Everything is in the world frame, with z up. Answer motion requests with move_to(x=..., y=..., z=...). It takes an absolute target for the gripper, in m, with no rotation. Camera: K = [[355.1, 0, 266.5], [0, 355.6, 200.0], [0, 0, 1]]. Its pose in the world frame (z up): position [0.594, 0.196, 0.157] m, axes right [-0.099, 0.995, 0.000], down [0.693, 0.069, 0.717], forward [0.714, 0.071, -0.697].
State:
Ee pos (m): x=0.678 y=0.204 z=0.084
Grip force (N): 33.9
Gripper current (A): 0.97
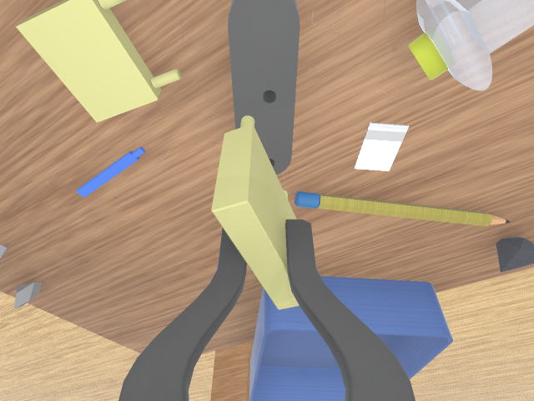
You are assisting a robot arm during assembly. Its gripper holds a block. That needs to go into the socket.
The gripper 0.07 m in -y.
move_to(x=0.678, y=0.134, z=0.084)
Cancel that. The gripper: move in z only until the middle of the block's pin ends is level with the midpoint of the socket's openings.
move_to(x=0.678, y=0.204, z=0.055)
